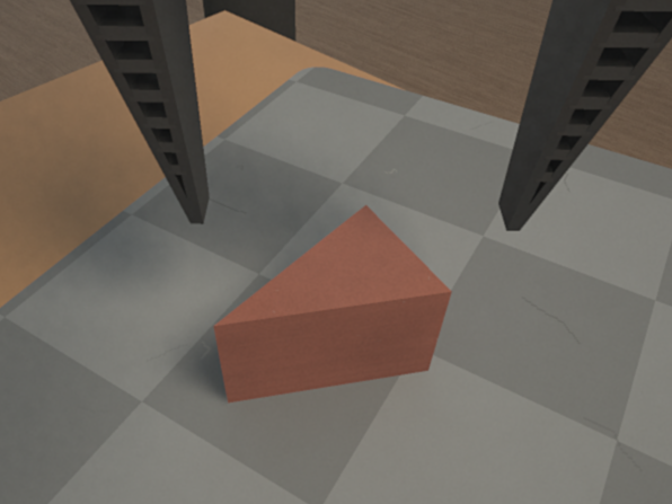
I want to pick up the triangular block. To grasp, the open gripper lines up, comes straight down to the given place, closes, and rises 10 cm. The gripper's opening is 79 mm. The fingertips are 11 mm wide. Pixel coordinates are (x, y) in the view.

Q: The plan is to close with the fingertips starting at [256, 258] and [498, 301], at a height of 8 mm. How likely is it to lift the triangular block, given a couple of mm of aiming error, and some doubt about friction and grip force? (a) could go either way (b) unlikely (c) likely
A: a
